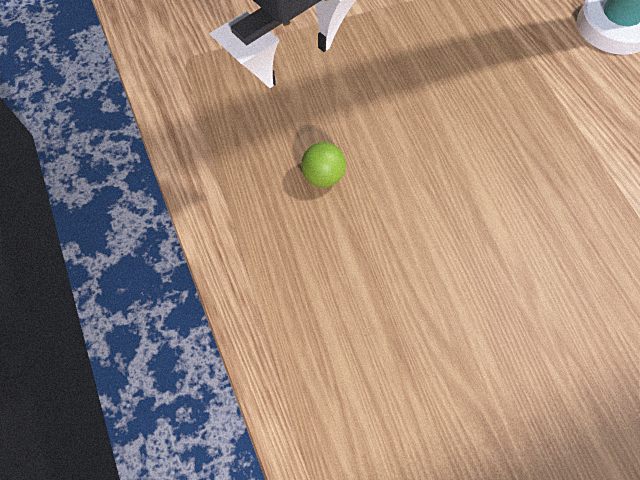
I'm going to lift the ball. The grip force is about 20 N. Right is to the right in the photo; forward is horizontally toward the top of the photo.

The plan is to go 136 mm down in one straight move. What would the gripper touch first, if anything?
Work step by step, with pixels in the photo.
Path of the gripper's tip: (297, 66) to (303, 166)
Height above the table: 163 mm to 26 mm
After 120 mm, a finger hits the ball at (323, 145).
Answer: The ball
